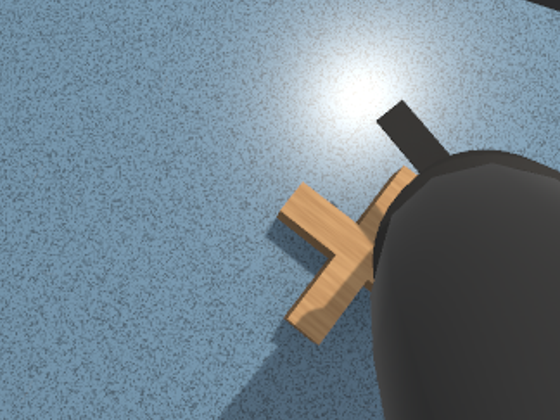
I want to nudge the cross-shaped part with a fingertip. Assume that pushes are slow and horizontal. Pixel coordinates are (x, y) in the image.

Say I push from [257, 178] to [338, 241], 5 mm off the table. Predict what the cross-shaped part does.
It slides along with almost no turn.

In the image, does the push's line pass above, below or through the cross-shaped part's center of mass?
Through it
